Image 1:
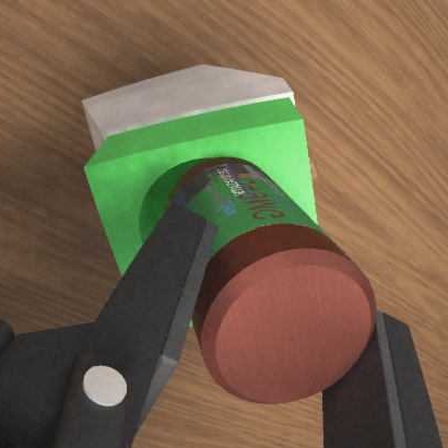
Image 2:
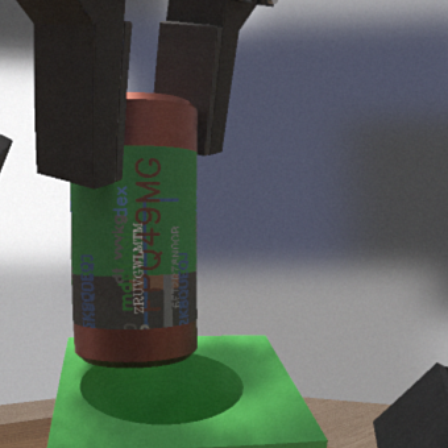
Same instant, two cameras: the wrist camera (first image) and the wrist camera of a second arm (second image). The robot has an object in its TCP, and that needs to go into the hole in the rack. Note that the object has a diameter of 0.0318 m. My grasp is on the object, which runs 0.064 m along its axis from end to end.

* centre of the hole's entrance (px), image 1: [209, 225]
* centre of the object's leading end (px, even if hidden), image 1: [221, 210]
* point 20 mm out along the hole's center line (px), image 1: [207, 259]
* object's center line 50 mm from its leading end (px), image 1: [272, 299]
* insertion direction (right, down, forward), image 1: [-0.15, -0.58, 0.80]
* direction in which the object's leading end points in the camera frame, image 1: [-0.34, -0.51, 0.79]
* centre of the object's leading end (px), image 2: [136, 355]
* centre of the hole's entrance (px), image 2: [161, 383]
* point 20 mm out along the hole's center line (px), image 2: [162, 308]
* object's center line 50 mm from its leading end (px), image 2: [133, 158]
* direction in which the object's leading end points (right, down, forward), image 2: [-0.01, 0.99, 0.15]
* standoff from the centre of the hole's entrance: 5 mm
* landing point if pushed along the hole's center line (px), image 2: [136, 374]
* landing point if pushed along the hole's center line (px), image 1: [221, 202]
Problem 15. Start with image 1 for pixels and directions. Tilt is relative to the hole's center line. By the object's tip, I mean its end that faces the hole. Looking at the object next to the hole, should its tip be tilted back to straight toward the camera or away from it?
Its tip should be tilted back toward the camera.
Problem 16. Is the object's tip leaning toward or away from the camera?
It's leaning away from the camera.
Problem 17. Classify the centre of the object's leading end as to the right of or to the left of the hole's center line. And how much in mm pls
right, 3 mm
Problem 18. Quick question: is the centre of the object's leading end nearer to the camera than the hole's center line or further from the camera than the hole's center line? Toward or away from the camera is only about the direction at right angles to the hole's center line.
nearer
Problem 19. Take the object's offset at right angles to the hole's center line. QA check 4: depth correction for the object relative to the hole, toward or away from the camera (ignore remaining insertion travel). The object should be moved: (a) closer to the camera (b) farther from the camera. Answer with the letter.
b
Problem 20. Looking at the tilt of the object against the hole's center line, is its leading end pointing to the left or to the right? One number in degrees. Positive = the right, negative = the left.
-11
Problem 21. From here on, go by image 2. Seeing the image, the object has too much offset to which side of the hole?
The left
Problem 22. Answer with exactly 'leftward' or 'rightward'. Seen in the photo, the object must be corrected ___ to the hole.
rightward
